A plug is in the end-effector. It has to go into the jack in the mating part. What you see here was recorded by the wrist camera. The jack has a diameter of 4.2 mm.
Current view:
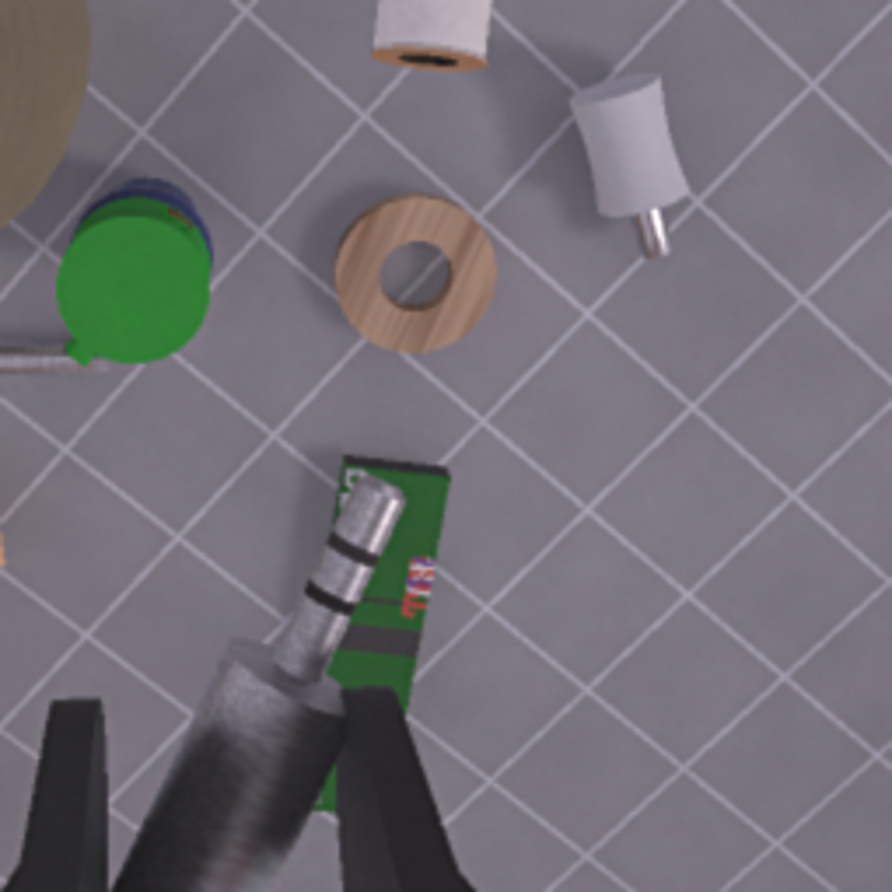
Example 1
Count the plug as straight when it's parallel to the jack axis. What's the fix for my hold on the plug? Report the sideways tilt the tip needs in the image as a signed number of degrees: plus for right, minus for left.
-19°
